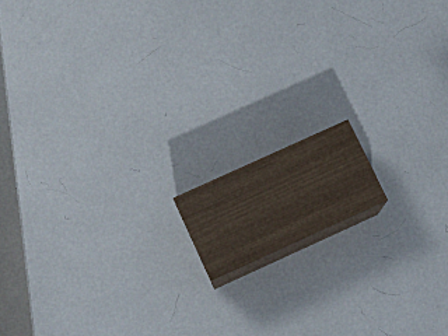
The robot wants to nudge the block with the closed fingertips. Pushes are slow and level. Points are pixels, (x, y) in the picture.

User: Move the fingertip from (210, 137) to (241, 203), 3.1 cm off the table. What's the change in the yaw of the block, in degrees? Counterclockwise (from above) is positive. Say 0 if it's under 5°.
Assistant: 16
